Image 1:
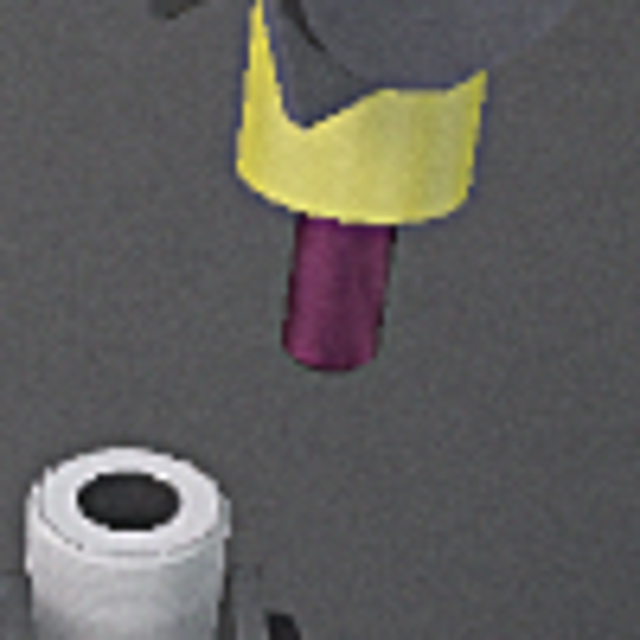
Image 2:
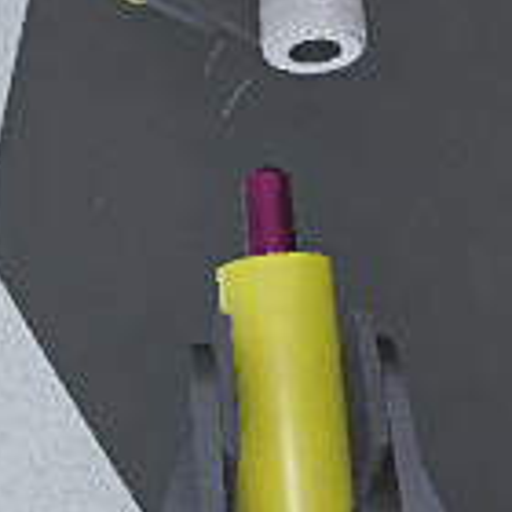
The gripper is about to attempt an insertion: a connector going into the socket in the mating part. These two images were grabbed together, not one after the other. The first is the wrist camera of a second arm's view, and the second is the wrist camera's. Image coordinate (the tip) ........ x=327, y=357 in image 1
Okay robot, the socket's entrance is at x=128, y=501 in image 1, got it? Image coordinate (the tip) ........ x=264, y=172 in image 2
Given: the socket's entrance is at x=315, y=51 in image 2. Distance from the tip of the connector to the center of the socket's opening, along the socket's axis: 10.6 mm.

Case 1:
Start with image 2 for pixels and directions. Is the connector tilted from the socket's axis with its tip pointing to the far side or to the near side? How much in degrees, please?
near side, 4.4 degrees
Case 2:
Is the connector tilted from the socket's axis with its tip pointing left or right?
left
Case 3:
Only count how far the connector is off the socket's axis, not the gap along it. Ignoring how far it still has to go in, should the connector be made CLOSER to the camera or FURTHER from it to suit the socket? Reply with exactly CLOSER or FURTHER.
CLOSER
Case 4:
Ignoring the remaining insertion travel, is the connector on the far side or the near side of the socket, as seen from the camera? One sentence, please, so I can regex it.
It is on the far side.
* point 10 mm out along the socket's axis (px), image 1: x=138, y=356
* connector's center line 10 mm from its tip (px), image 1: x=351, y=192
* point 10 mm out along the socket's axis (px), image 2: x=322, y=134
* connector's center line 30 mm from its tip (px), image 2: x=289, y=436
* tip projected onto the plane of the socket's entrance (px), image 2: x=259, y=87
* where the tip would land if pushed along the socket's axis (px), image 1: x=309, y=512
